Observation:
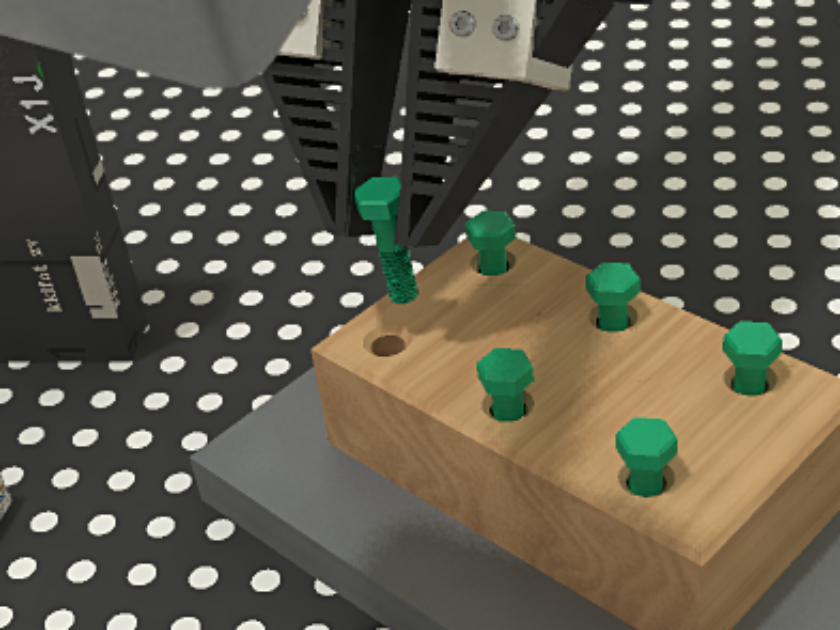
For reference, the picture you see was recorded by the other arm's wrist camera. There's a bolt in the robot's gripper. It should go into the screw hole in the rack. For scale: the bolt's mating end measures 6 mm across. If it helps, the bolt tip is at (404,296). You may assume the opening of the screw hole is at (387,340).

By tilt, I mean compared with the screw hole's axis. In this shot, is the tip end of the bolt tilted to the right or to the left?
It's tilted to the right.

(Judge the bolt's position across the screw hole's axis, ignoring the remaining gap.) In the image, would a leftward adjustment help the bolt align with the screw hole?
Yes

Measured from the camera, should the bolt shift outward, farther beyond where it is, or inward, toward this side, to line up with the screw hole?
Inward

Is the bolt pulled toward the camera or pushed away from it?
pushed
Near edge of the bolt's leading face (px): (405,304)
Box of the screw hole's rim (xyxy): [369, 329, 404, 352]
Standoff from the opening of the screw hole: 9 mm
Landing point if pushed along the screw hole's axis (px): (409,330)
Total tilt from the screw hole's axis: 5°
